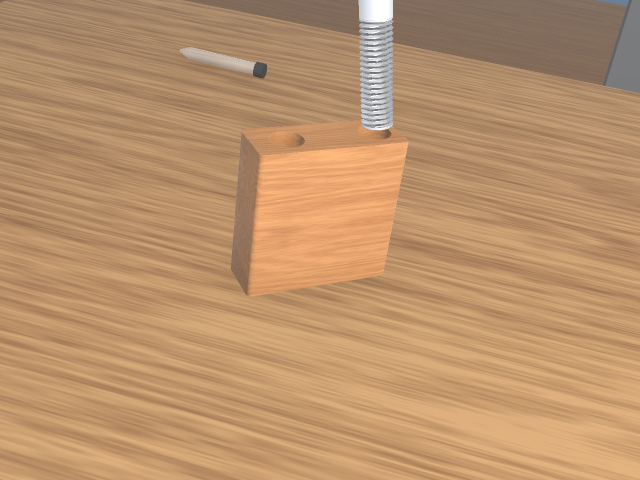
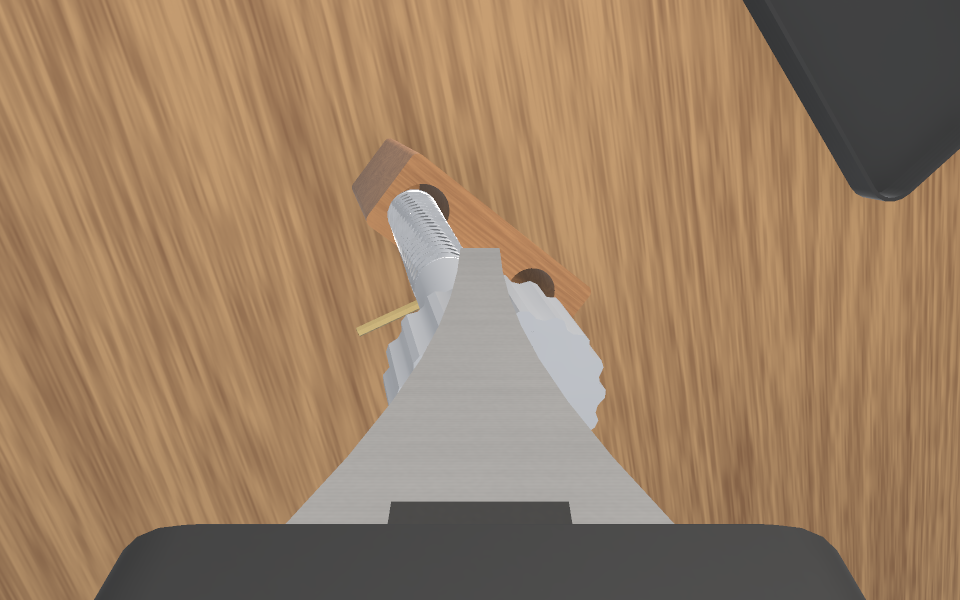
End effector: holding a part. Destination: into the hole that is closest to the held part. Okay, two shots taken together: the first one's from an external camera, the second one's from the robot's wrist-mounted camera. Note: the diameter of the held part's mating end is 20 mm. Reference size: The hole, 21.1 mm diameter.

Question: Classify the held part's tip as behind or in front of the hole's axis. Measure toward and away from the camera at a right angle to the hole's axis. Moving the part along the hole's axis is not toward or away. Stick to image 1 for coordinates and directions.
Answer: behind
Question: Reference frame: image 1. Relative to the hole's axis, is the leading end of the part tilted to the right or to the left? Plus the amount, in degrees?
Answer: 10 degrees right
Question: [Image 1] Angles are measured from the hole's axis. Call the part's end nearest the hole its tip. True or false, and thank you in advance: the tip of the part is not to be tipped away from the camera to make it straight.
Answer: False
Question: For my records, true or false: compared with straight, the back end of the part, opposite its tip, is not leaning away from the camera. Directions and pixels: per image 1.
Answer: False
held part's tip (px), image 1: (377, 125)
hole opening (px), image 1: (374, 131)
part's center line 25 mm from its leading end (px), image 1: (376, 85)
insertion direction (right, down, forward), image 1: [-0.12, 0.84, 0.53]
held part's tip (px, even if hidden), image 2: (412, 213)
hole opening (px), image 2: (422, 211)
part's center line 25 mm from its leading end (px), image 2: (423, 237)
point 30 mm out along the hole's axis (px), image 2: (436, 225)
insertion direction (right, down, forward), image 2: [-0.23, -0.28, 0.93]
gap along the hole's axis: 2.7 mm
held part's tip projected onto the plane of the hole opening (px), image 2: (411, 212)
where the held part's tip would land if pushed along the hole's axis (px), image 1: (376, 129)
